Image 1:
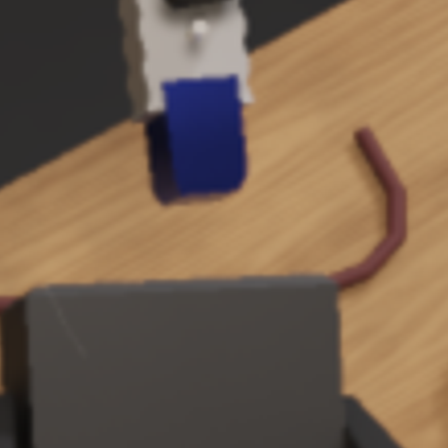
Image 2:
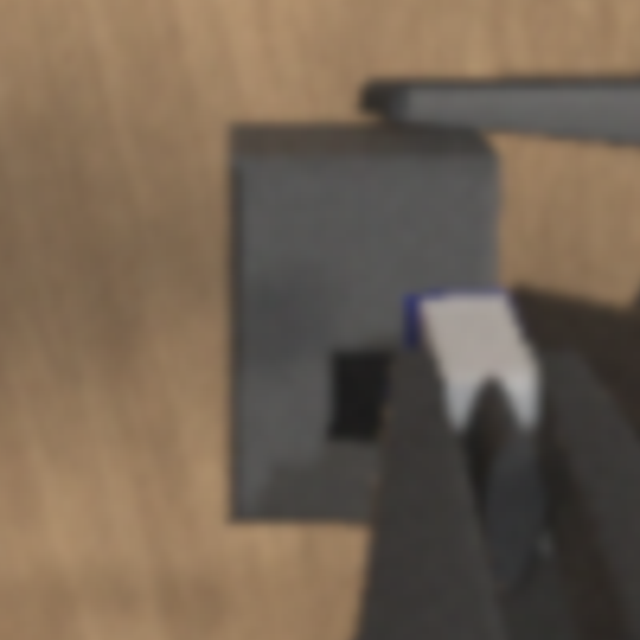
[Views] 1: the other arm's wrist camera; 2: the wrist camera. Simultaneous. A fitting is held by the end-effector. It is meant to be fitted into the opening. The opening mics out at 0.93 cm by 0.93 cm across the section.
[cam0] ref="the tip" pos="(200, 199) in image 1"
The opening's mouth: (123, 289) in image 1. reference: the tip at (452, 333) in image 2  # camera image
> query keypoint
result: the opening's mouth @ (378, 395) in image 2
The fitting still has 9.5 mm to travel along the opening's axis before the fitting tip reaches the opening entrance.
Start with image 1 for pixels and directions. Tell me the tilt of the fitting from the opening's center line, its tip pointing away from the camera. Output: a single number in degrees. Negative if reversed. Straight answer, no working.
1
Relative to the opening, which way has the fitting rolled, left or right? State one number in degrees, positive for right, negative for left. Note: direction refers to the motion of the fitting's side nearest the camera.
3
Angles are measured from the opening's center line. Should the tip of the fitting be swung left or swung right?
It should be swung left.
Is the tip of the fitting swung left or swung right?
It's swung right.
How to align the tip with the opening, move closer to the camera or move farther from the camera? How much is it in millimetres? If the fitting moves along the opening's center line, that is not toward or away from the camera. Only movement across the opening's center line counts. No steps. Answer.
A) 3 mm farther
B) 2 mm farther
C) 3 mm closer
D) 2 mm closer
A
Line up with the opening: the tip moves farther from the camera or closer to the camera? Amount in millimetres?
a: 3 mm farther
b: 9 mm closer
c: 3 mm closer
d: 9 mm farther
a
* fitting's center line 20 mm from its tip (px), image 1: (181, 25)
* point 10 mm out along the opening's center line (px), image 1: (119, 205)
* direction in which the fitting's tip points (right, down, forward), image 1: [0.12, 0.99, 0.04]
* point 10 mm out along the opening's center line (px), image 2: (386, 425)
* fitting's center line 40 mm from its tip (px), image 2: (509, 506)
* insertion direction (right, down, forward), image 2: [0.05, -0.29, 0.96]
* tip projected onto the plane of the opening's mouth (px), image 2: (441, 309)
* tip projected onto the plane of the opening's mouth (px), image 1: (204, 281)
